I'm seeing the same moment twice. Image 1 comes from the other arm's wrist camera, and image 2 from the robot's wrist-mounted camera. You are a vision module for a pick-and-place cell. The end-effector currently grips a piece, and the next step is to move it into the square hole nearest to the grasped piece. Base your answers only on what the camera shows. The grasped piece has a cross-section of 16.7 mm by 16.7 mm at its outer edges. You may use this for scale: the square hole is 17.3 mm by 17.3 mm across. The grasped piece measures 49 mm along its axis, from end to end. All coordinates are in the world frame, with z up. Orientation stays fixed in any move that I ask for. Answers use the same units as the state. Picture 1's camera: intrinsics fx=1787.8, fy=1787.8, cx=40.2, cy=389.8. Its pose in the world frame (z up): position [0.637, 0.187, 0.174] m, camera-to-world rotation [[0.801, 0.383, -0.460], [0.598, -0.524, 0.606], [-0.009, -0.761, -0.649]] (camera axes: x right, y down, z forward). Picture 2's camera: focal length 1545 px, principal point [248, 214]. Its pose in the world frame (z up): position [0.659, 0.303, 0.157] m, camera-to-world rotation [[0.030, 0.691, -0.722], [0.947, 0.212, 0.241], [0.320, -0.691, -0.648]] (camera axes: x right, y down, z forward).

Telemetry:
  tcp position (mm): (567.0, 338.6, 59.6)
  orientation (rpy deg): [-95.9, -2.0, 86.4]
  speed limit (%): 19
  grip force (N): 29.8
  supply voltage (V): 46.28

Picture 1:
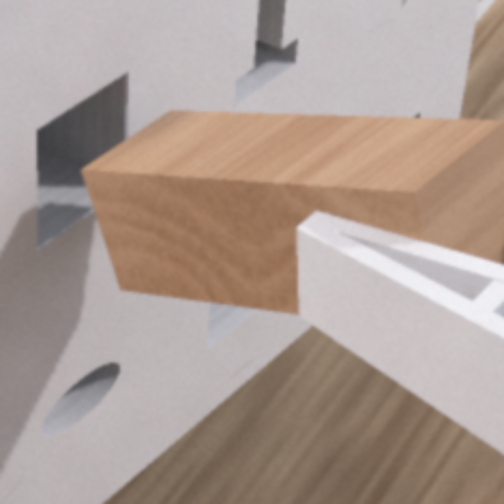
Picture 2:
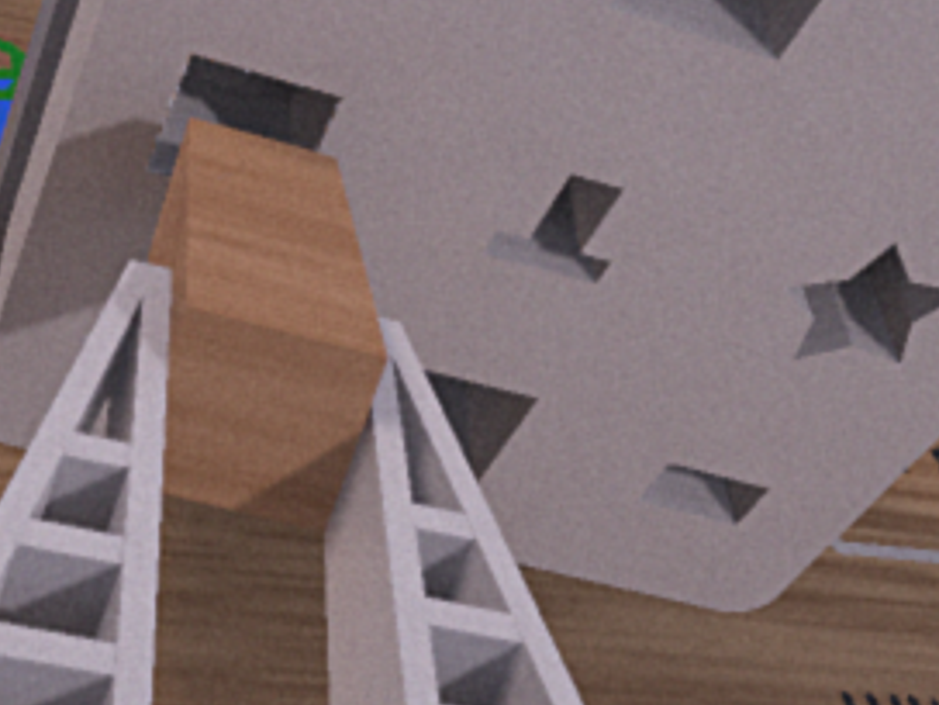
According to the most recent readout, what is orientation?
[-95.9, -2.0, 86.4]
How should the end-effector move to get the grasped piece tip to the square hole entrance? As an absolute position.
(557.9, 338.0, 62.2)
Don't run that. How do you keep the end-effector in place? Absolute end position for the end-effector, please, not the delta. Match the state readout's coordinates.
(567.0, 338.6, 59.6)
